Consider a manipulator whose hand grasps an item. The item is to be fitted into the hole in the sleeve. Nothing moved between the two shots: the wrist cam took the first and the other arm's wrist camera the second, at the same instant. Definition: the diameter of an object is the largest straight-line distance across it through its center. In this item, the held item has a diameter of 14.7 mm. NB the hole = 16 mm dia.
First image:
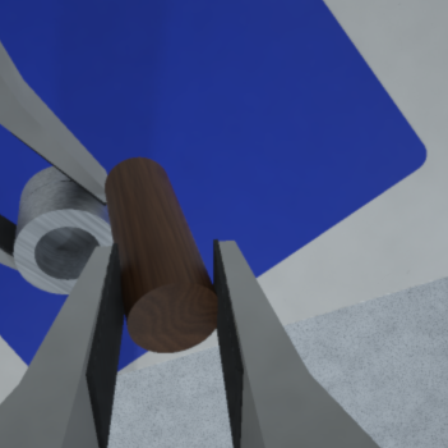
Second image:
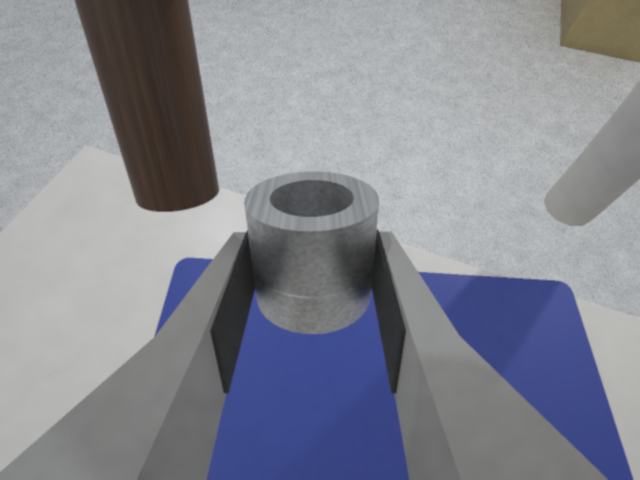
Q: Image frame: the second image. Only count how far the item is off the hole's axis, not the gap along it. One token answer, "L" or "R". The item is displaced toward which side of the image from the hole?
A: L
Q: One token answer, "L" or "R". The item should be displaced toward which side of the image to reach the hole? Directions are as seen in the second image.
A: R
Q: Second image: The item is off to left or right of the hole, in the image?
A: Left
